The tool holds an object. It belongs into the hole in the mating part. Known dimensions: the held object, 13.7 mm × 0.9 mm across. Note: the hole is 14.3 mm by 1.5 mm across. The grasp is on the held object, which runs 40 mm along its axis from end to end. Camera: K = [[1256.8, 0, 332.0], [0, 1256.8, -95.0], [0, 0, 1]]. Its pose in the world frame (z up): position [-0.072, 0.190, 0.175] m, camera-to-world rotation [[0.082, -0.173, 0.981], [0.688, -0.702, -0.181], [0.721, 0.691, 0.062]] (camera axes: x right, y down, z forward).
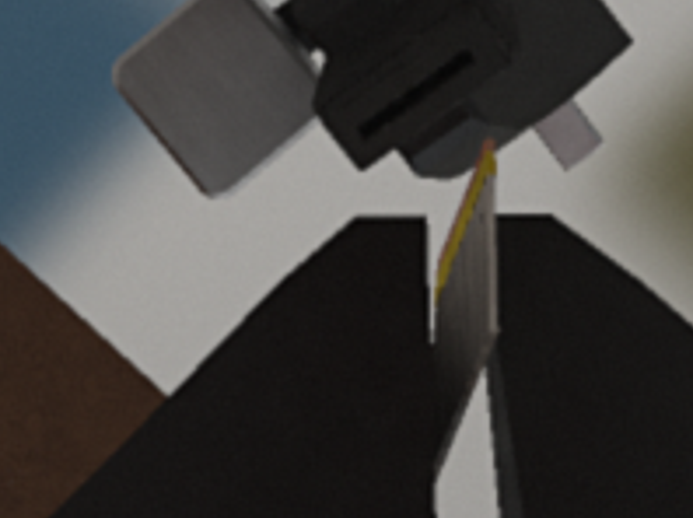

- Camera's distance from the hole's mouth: 13.1 cm
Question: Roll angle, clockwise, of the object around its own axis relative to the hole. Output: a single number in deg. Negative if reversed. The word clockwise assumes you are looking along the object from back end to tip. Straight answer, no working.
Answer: -32
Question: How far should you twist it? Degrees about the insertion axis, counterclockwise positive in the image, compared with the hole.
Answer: -32
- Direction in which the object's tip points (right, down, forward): [0.12, -0.13, 0.98]
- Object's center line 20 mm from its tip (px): (462, 289)
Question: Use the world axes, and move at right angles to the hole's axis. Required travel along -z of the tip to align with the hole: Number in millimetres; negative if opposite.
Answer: 9.4
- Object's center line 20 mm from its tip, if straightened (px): (472, 300)
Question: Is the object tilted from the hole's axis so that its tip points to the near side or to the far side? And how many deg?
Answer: Far side, 3°
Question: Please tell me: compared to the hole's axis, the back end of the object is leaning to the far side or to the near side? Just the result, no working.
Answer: Near side
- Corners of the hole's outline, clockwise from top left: (356, 128), (466, 49), (475, 60), (365, 139)
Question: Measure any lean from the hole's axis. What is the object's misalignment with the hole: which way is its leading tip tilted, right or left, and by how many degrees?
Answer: Right, 2 degrees
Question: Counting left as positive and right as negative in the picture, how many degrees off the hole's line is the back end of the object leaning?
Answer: 2°
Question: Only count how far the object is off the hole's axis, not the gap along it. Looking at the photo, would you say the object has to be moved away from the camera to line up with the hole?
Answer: No
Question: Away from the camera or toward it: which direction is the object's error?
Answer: Away from the camera.
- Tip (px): (466, 201)
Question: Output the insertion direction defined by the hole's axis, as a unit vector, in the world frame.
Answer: [1.00, 0.00, 0.00]
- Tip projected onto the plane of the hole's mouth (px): (464, 171)
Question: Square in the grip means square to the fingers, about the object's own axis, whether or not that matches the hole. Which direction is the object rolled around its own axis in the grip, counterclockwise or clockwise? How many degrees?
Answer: Clockwise, 22°
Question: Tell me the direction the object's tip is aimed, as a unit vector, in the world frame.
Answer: [1.00, -0.01, 0.06]
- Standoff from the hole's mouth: 7.8 mm
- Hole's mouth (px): (415, 94)
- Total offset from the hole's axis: 9.7 mm
